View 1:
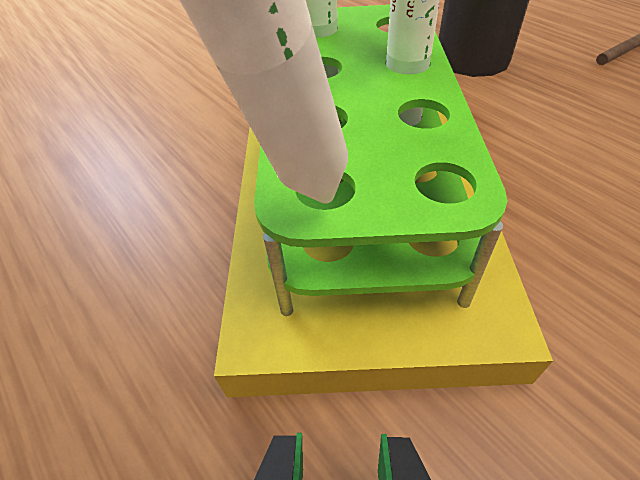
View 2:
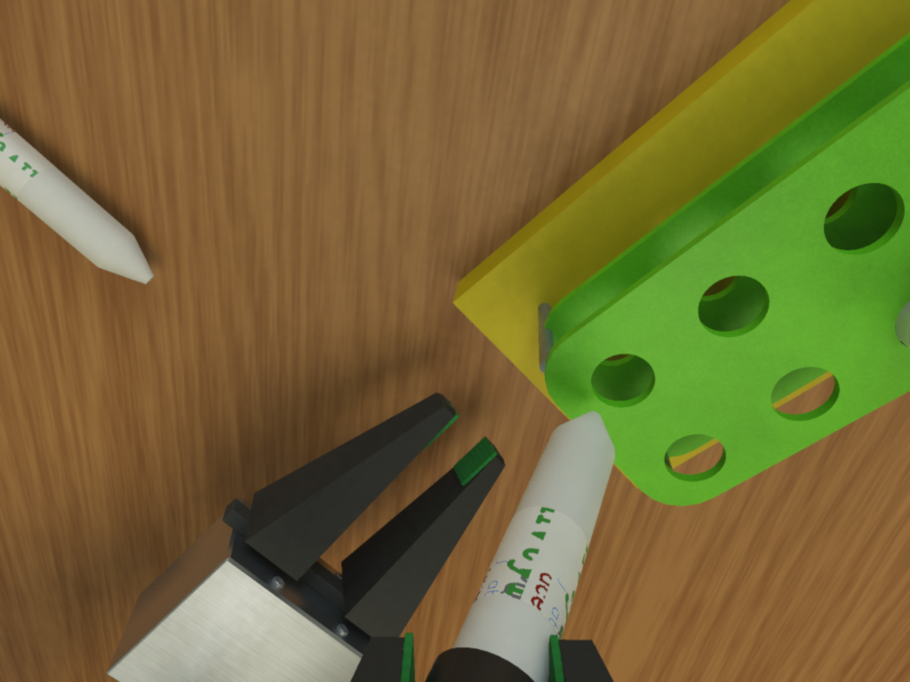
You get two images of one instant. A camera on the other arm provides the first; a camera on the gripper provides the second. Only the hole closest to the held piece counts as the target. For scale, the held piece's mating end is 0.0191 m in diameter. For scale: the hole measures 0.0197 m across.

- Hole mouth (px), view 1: (325, 188)
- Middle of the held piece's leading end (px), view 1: (326, 196)
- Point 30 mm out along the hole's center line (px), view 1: (321, 106)
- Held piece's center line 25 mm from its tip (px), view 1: (303, 140)
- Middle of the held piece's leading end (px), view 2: (593, 417)
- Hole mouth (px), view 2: (622, 381)
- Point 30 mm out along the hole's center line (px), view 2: (637, 438)
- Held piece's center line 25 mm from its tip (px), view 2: (575, 465)
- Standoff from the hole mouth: 8.3 mm
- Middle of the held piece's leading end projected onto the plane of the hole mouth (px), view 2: (591, 403)
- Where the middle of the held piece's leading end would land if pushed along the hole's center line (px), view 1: (327, 216)
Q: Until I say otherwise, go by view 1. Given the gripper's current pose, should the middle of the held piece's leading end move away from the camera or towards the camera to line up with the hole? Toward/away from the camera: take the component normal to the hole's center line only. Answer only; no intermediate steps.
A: Away
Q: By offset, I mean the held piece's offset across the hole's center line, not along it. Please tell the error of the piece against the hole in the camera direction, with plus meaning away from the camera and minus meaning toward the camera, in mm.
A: -12.5 mm
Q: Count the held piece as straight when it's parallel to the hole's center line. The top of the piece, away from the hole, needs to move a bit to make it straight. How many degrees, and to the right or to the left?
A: 11.1° to the right
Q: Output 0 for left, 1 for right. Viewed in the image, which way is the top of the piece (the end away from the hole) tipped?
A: 0
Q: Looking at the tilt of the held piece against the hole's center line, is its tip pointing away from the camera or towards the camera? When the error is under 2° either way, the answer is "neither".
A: Away
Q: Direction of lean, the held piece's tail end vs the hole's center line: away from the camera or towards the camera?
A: Towards
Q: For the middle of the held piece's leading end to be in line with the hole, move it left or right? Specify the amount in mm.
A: 0.1 mm left
